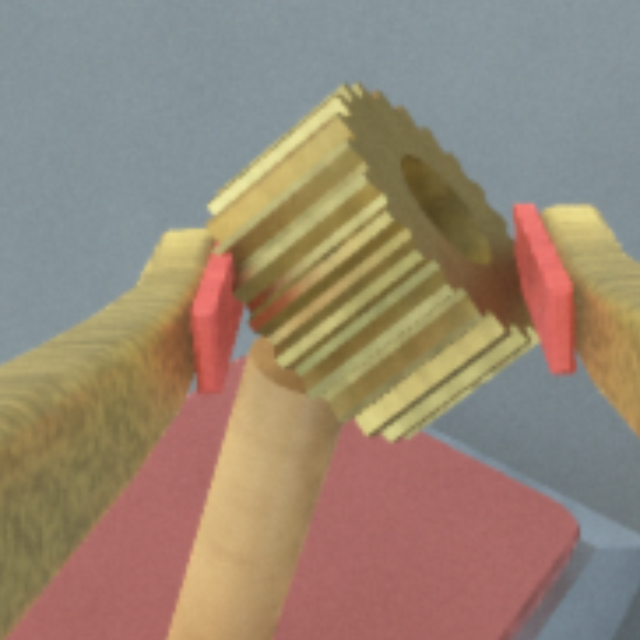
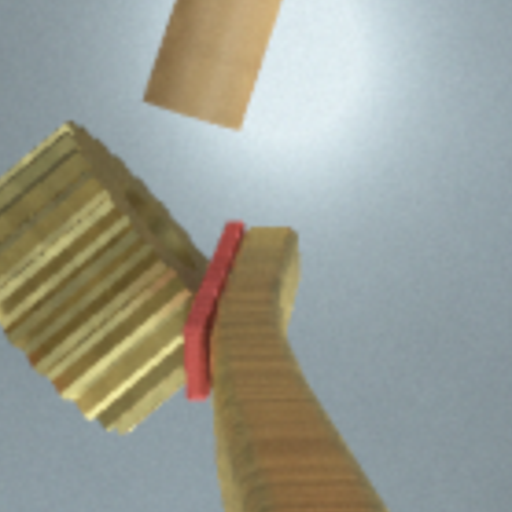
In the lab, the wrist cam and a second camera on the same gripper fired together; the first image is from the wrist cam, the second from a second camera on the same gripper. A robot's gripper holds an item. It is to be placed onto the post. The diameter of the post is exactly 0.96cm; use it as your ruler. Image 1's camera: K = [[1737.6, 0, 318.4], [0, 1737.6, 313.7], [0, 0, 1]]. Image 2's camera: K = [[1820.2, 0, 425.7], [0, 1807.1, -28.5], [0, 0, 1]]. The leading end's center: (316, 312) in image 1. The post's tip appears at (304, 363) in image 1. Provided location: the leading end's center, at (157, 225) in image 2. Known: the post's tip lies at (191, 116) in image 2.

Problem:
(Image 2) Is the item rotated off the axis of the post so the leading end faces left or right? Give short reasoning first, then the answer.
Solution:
Leading end at (157, 225)
10 mm back along its center line: (70, 299)
If it were straight, that would be at (122, 333)
The difference has a component of 60.2 px left
At about 11.42 px/mm, that's 60.2 / 11.42 = 5.3 mm
Its back end leans asin(5.3 / 10) = 32° that way, so its leading end points right
Final answer: right
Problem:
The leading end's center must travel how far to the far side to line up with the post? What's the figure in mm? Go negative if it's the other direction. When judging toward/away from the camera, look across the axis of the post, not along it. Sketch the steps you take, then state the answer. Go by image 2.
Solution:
Image 2: leading end at (157, 225), post at (191, 116)
Image 1: leading end at (316, 312), post at (304, 363)
Let g be the gap along the axis, d the offset away from image 2's camera, and s the offset to the right in image 2
s ≈ 0.2 mm
In image 2 it looks 10.1 mm out along the axis: 1.0 g - 0.02 d = 10.1
In image 1 it looks 4.1 mm out along the axis: 0.85 g + 0.52 d = 4.1
Solving: g = 9.9 mm, d = -8.4 mm
Final answer: 8.4
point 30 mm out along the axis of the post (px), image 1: (401, 46)
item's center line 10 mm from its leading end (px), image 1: (411, 236)
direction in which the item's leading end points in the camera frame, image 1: [-0.73, 0.58, 0.36]
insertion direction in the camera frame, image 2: [0.30, -0.95, 0.09]
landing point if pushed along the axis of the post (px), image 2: (192, 118)
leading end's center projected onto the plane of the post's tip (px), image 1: (285, 413)
